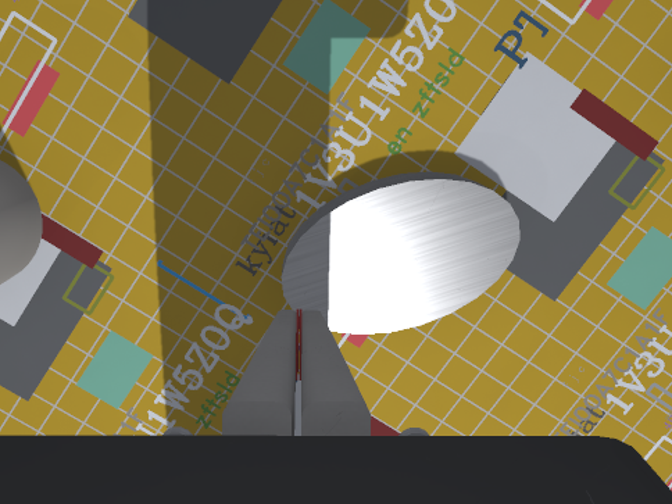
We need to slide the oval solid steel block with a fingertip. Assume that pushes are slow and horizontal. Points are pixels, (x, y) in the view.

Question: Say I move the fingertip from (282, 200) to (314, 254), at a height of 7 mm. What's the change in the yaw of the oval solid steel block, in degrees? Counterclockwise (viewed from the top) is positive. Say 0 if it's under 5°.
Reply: 17
